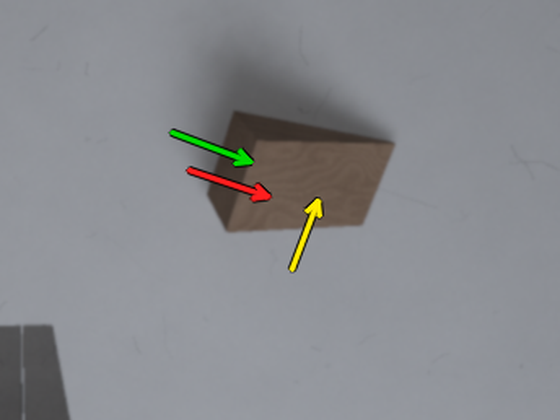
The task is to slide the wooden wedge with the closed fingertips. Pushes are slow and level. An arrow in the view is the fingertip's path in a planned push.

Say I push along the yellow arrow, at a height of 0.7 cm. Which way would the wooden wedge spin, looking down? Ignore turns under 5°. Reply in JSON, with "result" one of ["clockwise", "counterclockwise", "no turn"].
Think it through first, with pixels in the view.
The push goes from (292, 269) to (318, 201).
In the view, it goes mostly up.
The center of mass is at (285, 175). Projected to the push's height, it's at (281, 169).
The push's line passes right of the center of mass.
Pushing up, right of the center of mass, turns it counterclockwise.
Answer: {"result": "counterclockwise"}
